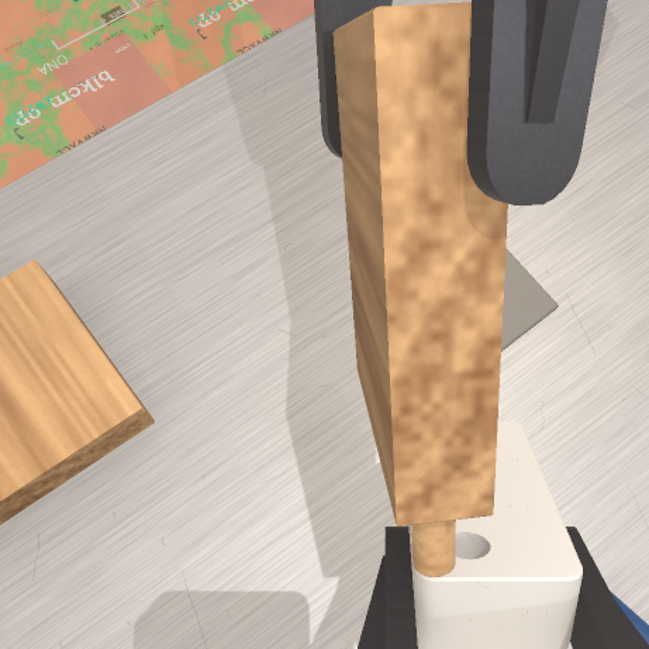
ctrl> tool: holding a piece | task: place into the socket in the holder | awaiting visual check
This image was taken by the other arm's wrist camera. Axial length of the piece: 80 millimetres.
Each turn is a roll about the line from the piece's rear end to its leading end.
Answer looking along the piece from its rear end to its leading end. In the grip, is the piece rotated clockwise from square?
Yes
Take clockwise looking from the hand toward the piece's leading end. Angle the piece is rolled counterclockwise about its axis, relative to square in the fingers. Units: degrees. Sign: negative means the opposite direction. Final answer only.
-11.3
